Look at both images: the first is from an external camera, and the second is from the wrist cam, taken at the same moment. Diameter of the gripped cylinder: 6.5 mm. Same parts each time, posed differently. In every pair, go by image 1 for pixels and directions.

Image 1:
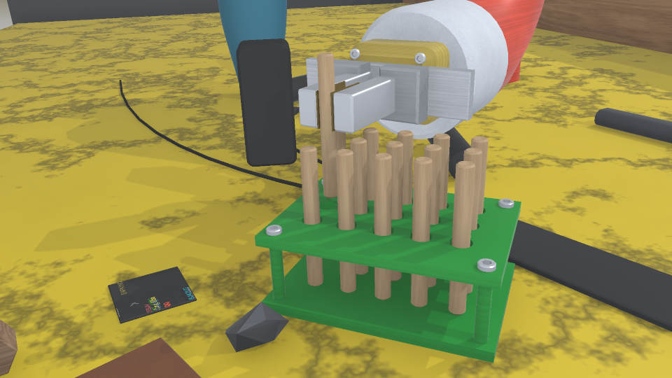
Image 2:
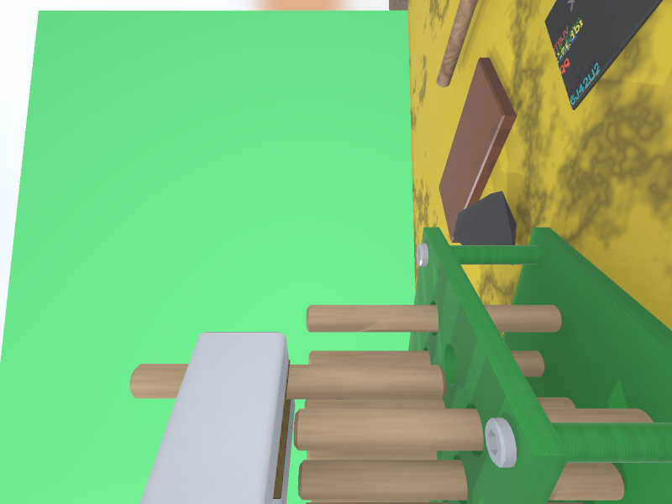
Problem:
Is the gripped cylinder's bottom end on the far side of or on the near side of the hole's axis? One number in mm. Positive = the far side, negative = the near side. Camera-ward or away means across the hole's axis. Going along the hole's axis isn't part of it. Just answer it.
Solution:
+4
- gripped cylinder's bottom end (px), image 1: (331, 195)
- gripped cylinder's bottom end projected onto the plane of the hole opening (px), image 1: (331, 201)
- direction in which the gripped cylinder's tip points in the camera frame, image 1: [0.03, 0.92, 0.39]
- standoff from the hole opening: 3 mm

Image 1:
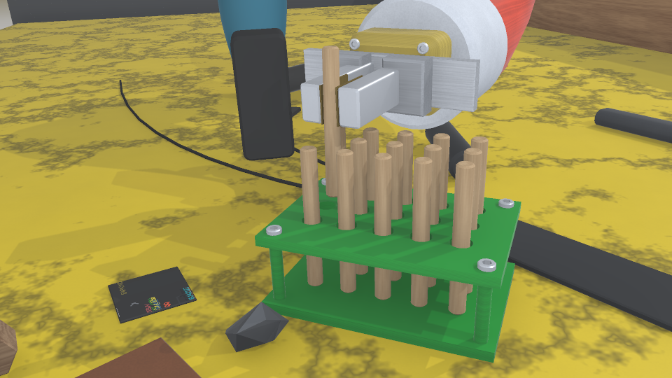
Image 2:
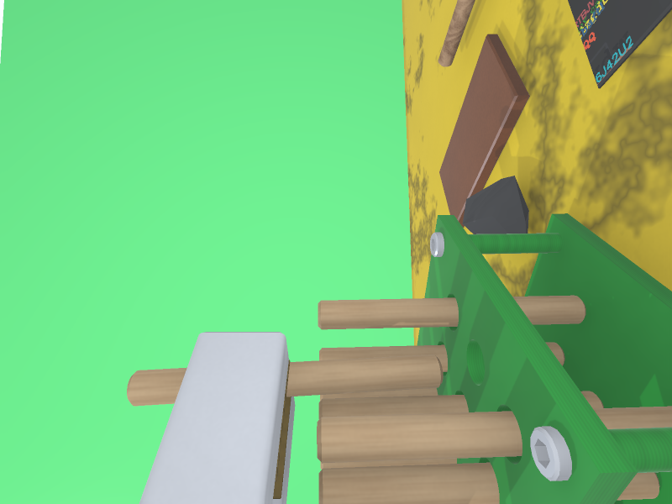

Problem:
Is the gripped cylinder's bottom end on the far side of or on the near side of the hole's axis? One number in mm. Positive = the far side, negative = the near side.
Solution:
-3
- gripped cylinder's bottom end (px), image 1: (333, 195)
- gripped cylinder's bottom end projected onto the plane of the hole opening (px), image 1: (334, 208)
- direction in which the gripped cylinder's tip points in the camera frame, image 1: [0.02, 0.94, 0.35]
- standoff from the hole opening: 6 mm

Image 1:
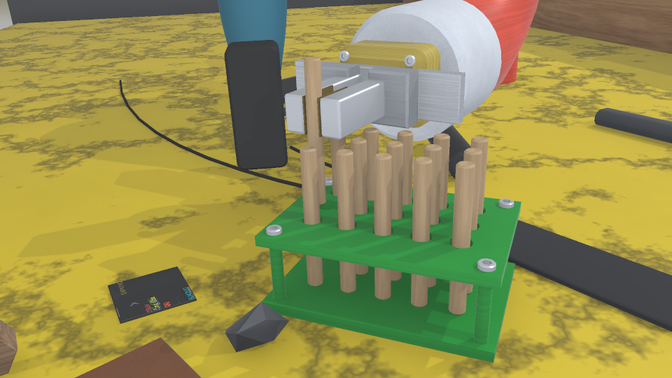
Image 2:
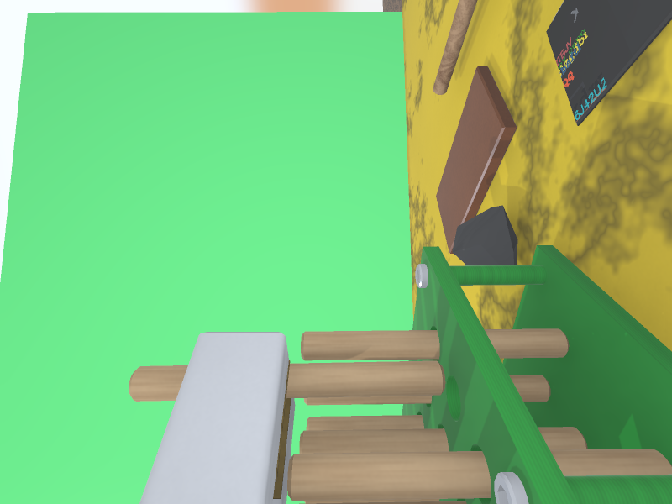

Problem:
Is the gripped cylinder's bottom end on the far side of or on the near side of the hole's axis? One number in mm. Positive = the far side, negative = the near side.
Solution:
-1
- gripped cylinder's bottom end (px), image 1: (318, 202)
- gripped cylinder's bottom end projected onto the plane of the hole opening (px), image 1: (318, 207)
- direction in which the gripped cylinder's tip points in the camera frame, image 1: [0.03, 0.93, 0.38]
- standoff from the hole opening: 2 mm

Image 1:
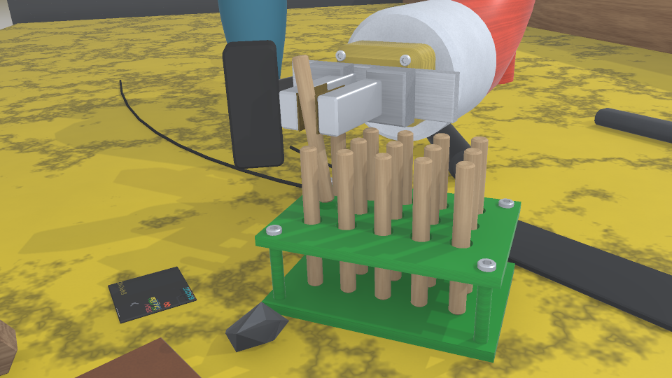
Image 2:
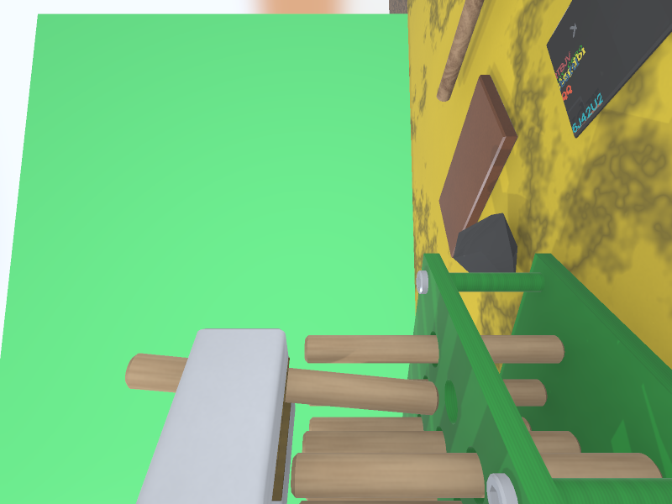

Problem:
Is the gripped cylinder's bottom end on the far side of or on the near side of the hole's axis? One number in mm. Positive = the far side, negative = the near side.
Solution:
-2
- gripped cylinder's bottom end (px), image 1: (327, 200)
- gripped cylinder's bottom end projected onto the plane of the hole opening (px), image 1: (327, 207)
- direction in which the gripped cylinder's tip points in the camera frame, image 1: [0.17, 0.94, 0.29]
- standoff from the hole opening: 3 mm

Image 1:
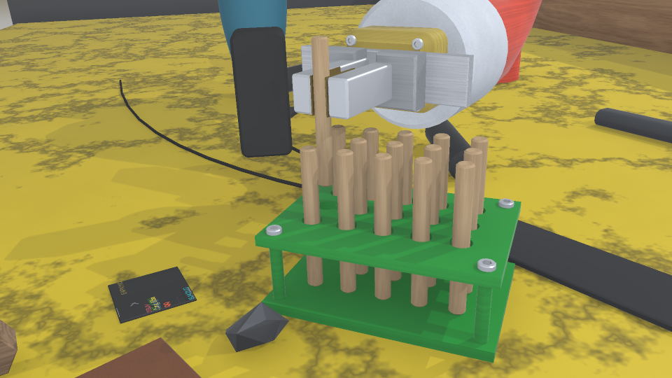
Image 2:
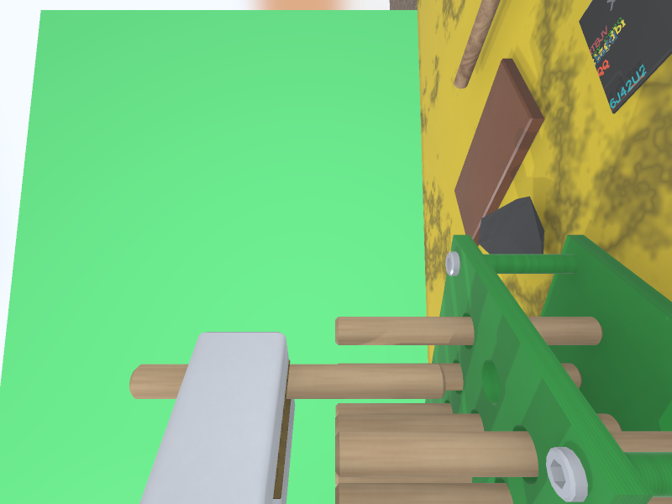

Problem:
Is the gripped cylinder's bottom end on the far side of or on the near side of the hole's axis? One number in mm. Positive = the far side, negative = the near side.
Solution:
0
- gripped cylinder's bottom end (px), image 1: (325, 184)
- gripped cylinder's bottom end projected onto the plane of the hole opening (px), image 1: (326, 205)
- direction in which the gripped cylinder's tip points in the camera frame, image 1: [0.03, 0.92, 0.38]
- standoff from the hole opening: 10 mm

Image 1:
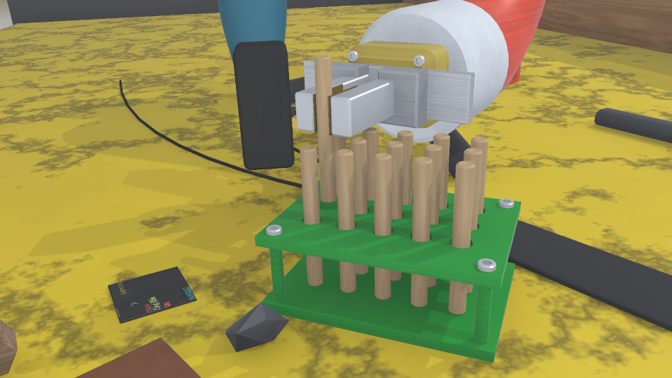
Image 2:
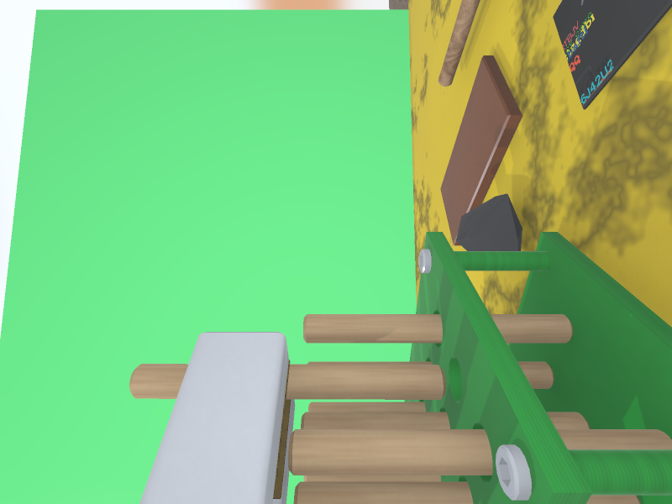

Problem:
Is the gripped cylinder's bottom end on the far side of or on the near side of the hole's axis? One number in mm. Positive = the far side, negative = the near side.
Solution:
-1
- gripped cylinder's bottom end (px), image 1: (328, 200)
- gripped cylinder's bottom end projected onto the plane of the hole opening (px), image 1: (328, 205)
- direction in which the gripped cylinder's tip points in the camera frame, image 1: [0.03, 0.92, 0.39]
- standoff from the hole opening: 2 mm
